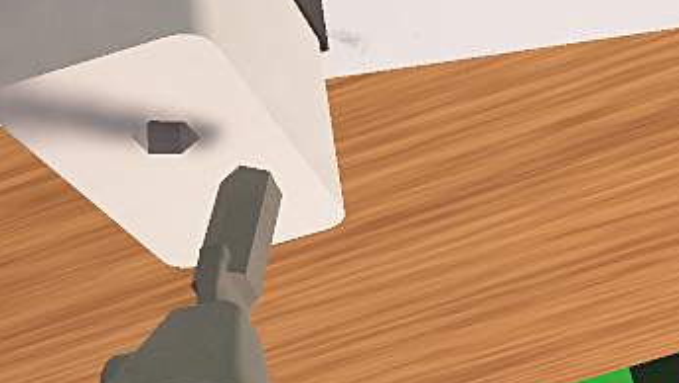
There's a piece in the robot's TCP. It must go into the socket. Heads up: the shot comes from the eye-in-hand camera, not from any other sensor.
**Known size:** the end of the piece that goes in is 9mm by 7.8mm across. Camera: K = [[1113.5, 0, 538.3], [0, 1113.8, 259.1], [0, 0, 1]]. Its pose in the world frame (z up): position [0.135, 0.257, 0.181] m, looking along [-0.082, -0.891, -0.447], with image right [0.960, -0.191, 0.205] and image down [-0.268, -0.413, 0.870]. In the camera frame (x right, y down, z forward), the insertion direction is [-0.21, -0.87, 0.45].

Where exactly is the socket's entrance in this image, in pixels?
(166, 137)

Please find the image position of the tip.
(252, 186)

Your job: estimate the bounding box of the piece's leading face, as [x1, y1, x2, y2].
[223, 165, 279, 207]

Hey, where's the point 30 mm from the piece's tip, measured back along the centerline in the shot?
(213, 338)

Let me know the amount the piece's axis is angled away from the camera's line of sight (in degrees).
41°

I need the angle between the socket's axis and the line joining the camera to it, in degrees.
55°

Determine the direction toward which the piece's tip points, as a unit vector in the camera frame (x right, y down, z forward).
[-0.02, -0.69, 0.73]

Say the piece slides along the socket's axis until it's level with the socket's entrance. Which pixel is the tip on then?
(246, 138)

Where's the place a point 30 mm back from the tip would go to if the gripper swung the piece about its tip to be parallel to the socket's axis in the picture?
(272, 375)

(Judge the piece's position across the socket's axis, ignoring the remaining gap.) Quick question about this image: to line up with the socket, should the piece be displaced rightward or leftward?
It should be displaced leftward.

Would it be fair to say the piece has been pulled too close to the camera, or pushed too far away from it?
pushed

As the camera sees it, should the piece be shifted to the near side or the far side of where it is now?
the near side

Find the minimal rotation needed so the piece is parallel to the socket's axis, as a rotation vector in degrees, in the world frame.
[21, 6, 0]

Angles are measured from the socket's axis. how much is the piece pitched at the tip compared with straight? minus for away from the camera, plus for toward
-17°

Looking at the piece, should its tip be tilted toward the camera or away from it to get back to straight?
toward

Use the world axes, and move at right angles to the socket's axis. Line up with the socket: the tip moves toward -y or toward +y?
+y

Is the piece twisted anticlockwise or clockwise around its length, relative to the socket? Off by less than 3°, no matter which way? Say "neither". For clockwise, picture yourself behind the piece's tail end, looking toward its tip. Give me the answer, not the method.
neither

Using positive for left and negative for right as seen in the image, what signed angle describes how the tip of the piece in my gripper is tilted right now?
-14°

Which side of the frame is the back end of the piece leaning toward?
Left

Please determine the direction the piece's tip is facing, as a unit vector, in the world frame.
[0.10, -0.36, -0.93]

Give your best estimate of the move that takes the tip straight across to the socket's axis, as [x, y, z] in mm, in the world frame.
[-9.9, 5.7, 0.0]
